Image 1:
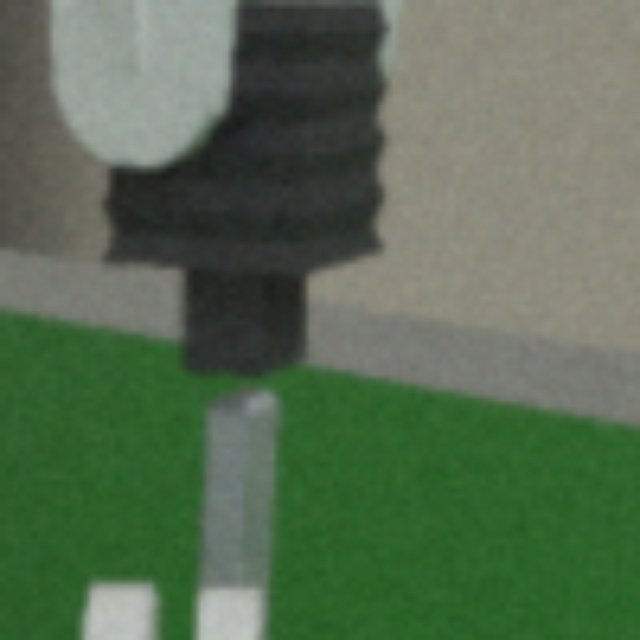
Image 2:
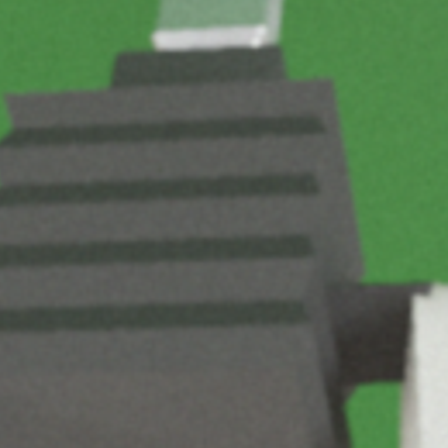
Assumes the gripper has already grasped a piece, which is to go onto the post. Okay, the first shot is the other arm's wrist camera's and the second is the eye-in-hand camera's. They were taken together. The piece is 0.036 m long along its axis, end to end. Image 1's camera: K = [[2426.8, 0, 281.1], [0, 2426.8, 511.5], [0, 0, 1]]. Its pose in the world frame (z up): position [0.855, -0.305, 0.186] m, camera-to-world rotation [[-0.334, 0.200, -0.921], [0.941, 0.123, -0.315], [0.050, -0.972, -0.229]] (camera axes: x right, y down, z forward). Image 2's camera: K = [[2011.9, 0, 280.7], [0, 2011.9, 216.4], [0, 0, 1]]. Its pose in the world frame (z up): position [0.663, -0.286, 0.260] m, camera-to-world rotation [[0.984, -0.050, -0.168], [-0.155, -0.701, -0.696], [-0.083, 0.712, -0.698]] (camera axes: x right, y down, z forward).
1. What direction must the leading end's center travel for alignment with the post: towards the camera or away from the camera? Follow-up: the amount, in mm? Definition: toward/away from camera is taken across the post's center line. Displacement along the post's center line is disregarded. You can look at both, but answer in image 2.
0.0 mm
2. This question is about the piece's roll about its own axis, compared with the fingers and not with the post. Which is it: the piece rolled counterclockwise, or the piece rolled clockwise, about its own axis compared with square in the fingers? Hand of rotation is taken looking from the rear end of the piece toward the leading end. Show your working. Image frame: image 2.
Across its leading end, its midline runs from (124,88) to (289,81)
Square in the fingers, that would run from (123,79) to (290,90)
So it's rolled about 9° counterclockwise
Answer: counterclockwise
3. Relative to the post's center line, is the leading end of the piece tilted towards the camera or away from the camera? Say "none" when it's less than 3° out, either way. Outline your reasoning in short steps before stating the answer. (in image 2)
If it were straight, the piece would be seen about 42° from end-on
It's seen about 44° from end-on
Its rear end leans 44 - 42 = 2° away from the camera, so its leading end points towards the camera
Answer: none
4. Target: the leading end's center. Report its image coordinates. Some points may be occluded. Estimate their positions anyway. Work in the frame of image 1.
(245,366)
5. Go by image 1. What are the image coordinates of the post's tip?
(243,394)
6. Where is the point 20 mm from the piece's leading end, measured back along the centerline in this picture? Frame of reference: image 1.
(248,163)
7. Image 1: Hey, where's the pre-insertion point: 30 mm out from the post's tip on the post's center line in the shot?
(258,89)
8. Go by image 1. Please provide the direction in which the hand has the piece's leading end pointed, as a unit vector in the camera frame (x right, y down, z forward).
[-0.02, 0.98, 0.22]
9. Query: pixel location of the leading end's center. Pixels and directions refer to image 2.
(206,85)
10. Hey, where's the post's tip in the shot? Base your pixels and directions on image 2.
(212,61)
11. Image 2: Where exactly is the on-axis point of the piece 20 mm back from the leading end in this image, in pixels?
(177,281)
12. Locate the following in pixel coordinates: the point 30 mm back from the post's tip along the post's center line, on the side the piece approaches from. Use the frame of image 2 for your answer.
(164,352)
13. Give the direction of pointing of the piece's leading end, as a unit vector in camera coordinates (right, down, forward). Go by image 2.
[0.08, -0.74, 0.67]
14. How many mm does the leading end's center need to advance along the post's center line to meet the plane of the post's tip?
2.8 mm
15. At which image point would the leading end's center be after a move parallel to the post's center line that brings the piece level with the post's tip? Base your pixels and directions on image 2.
(210,61)
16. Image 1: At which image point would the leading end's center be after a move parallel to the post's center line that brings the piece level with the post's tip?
(244,394)
